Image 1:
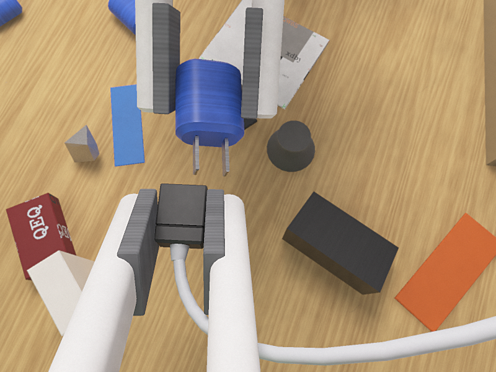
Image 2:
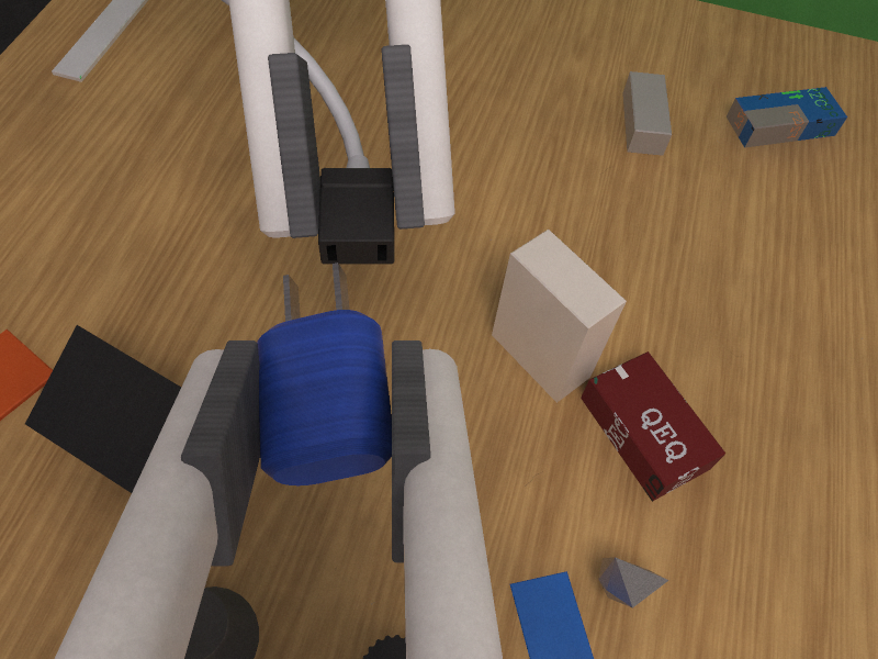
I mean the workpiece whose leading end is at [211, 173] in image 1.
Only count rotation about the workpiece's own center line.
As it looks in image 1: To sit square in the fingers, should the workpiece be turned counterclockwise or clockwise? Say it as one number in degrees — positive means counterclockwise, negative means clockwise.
+16
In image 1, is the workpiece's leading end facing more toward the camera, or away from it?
toward
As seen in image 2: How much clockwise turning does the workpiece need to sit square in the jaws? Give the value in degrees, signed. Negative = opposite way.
+16
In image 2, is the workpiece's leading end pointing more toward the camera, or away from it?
away
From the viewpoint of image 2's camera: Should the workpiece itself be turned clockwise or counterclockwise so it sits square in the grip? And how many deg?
16° clockwise
